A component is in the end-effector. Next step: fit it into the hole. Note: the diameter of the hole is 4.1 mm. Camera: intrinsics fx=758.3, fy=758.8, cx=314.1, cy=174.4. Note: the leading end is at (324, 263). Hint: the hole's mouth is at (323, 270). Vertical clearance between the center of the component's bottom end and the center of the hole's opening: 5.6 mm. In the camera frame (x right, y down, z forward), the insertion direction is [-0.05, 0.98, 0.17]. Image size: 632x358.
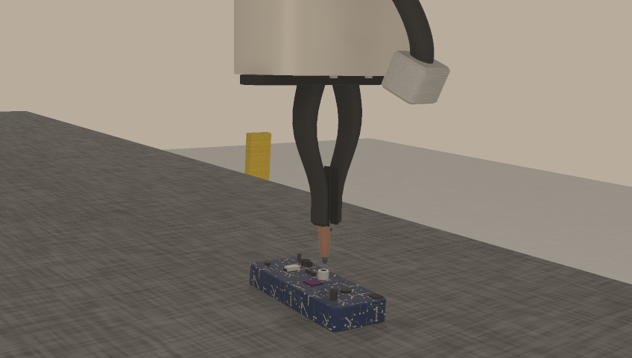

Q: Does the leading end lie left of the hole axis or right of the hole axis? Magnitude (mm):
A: 1 mm right
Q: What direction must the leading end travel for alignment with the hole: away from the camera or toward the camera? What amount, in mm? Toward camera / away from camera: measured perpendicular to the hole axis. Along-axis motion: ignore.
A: Can't tell exactly from this view: probably between 5 mm toward and 5 mm away. A closer look or another angle would help.
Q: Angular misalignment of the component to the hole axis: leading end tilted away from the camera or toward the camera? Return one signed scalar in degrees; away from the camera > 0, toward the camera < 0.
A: -2
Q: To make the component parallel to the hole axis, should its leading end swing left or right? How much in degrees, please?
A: 4° left
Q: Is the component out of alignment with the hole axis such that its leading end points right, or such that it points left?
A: right
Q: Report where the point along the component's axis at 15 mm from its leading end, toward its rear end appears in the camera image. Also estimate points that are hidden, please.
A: (324, 241)
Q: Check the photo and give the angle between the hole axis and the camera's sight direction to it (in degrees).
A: 73
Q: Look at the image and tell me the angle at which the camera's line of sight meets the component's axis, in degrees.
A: 75
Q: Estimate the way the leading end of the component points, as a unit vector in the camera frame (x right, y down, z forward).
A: [0.02, 0.99, 0.14]
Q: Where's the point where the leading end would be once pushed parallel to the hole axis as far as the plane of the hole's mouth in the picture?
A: (324, 271)
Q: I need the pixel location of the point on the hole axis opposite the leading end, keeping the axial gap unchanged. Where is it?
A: (324, 262)
